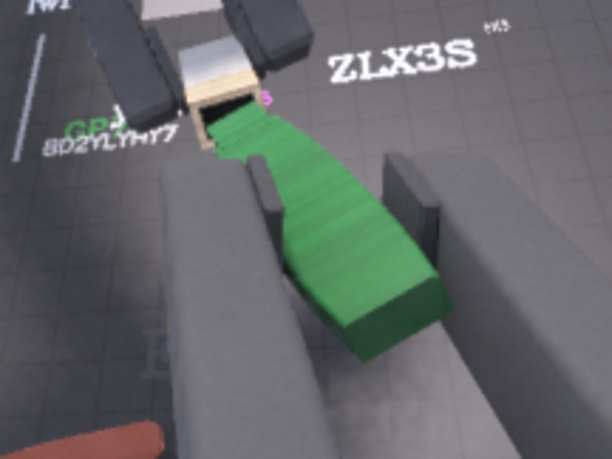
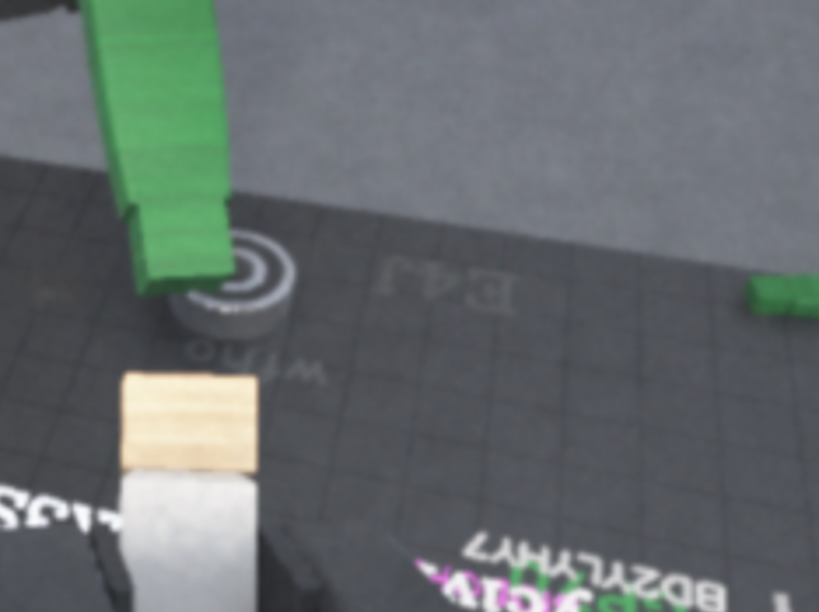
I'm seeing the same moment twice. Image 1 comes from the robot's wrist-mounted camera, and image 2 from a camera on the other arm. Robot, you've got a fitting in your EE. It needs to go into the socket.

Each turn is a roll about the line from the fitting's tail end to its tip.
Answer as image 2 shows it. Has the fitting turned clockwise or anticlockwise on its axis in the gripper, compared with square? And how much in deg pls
Clockwise, 27°

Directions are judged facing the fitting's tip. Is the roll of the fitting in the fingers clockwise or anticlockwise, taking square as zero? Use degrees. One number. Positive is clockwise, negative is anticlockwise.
27

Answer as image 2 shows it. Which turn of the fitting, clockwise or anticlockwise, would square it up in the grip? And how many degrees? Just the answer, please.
Anticlockwise, 27°
